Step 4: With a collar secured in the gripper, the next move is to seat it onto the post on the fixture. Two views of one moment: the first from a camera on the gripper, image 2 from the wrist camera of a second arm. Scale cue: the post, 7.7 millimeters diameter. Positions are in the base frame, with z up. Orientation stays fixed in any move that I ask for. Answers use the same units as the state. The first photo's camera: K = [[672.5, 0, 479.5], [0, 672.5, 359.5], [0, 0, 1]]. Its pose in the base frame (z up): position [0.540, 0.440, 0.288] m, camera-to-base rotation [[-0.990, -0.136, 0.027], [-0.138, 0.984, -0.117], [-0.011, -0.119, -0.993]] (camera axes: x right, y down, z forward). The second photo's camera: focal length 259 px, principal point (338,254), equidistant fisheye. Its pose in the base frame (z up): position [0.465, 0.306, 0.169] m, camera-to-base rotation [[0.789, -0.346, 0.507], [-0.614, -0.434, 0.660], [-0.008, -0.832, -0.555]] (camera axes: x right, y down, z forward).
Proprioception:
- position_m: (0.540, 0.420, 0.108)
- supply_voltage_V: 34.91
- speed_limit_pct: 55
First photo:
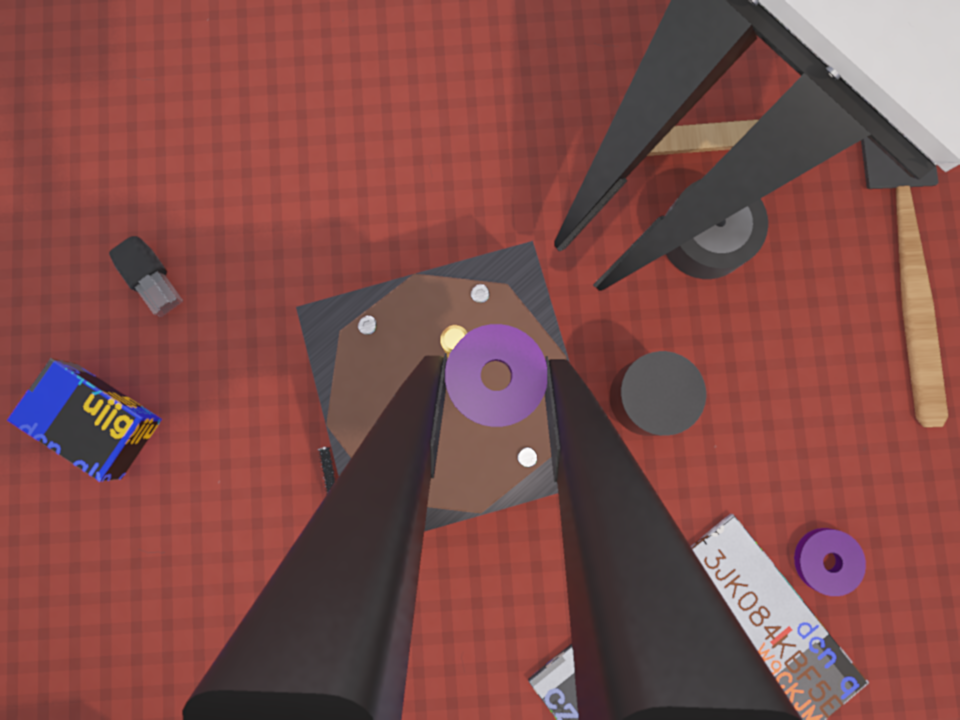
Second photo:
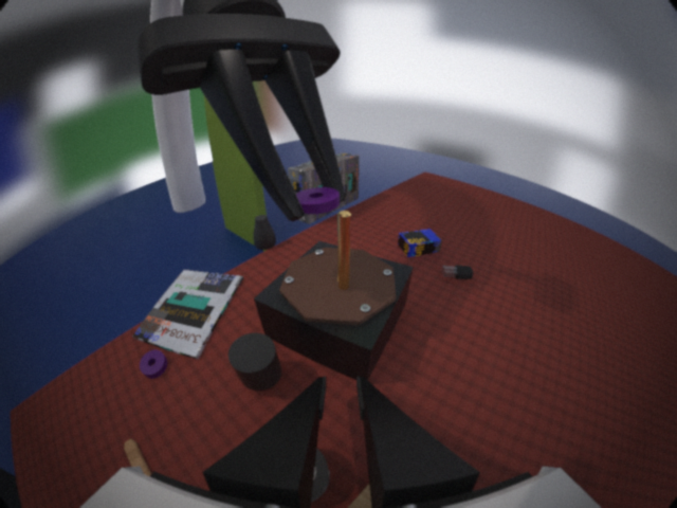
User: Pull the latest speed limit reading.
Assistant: 55%
